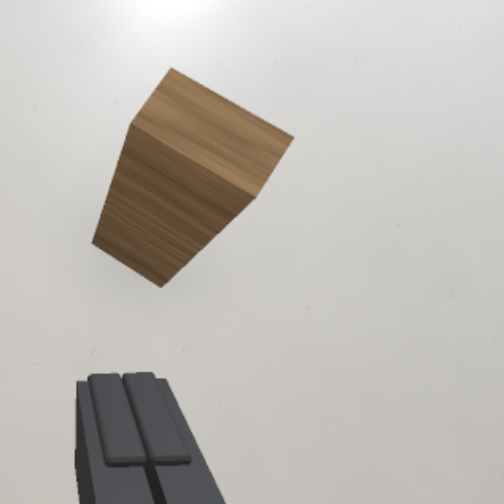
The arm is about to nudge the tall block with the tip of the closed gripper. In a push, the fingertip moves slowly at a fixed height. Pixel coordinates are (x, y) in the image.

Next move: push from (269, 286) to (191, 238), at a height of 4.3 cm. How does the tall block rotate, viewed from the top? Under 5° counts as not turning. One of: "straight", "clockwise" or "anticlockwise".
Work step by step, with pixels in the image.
In the image, it goes mostly left.
The center of mass is at (164, 205). Projected to the push's height, it's at (157, 217).
The push's line passes through the center of mass.
Pushing left, through the center of mass, slides it with almost no turn.
Answer: straight
